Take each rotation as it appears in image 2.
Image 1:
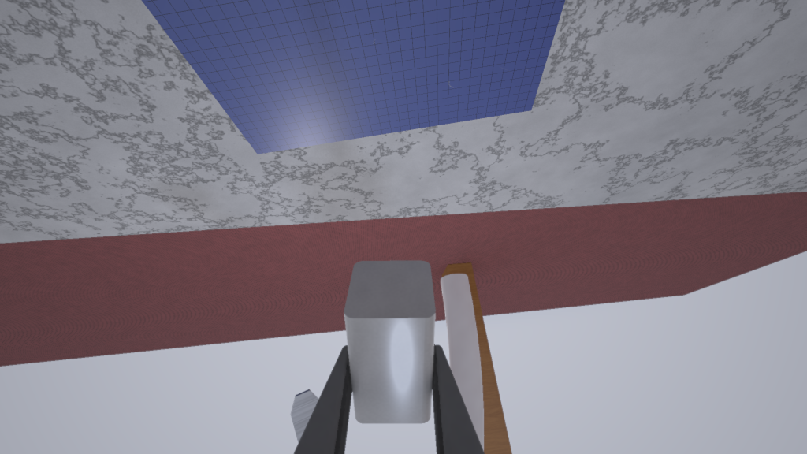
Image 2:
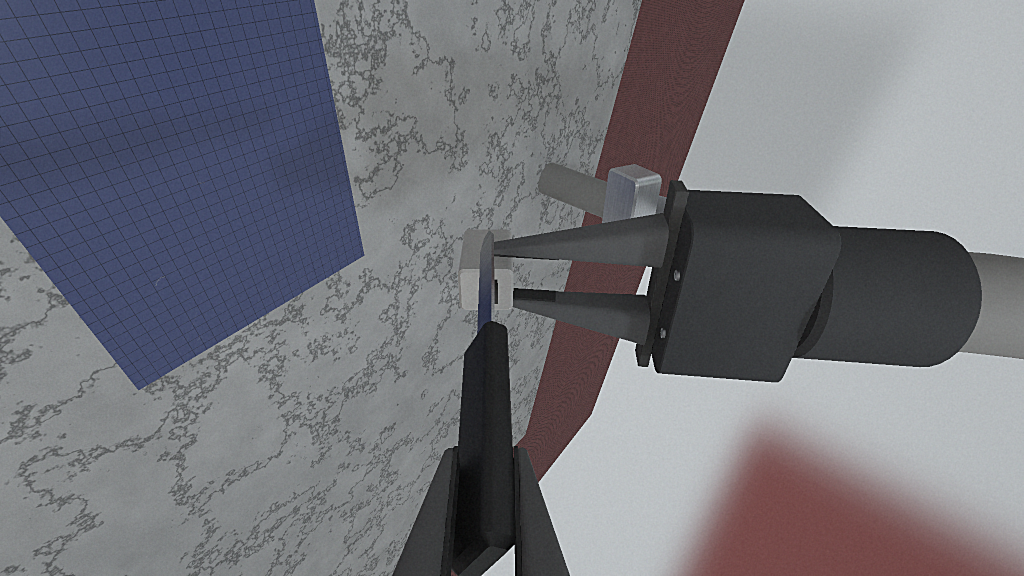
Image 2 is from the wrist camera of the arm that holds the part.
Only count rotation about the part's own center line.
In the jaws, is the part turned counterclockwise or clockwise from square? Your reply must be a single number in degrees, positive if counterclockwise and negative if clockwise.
-29
